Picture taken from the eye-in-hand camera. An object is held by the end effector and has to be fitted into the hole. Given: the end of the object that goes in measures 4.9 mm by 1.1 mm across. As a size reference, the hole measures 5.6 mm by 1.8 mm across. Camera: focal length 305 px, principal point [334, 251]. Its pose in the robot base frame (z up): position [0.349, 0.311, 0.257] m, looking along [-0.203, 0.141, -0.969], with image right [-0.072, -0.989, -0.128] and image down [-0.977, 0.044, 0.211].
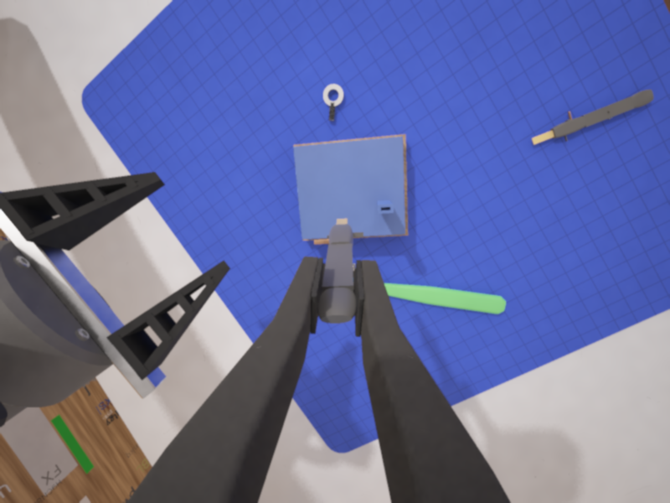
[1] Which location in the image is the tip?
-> [342, 219]
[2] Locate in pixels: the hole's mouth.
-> [385, 208]
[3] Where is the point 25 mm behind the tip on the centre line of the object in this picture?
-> [341, 238]
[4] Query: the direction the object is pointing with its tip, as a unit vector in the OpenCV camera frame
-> [0.04, -0.39, 0.92]
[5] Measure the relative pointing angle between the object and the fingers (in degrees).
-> 0
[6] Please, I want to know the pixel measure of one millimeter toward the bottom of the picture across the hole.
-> 1.7
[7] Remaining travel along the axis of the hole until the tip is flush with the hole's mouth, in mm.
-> Can't tell exactly from nearly end-on: probably 34 to 53 mm. A look from the side would settle it.
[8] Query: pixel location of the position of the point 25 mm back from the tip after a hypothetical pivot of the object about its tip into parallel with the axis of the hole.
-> [335, 226]
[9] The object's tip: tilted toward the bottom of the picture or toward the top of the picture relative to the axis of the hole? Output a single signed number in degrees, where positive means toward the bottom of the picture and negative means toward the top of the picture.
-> -11
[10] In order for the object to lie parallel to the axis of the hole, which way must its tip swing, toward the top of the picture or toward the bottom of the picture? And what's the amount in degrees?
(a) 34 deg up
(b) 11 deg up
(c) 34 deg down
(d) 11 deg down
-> d
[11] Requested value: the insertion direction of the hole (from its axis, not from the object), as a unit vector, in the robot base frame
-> [0.00, 0.00, -1.00]
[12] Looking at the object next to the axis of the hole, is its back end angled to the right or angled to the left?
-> Right
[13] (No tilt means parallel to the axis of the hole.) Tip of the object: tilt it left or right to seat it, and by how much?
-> Right by 5°
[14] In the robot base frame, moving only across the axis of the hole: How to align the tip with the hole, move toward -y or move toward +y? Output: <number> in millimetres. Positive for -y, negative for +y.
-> 22
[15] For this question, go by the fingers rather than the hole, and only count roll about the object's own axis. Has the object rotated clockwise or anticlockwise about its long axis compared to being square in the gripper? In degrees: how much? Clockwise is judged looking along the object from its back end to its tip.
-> Can't tell exactly from this view: probably between 7 deg clockwise and 22 deg anticlockwise. A closer look or another angle would help.
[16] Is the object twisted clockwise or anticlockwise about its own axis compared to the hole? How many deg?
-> Hard to tell from this view: somewhere between 5 deg clockwise and 24 deg anticlockwise. A closer look or another angle would help.
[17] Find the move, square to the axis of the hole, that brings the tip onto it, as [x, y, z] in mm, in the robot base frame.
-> [0.6, -21.5, 0.0]
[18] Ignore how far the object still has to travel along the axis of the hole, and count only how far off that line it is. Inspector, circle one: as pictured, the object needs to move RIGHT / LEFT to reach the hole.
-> Right
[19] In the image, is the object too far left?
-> Yes
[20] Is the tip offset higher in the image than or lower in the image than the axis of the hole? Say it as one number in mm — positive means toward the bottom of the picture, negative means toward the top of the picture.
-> 2
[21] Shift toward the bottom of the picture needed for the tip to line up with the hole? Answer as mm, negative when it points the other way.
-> -2
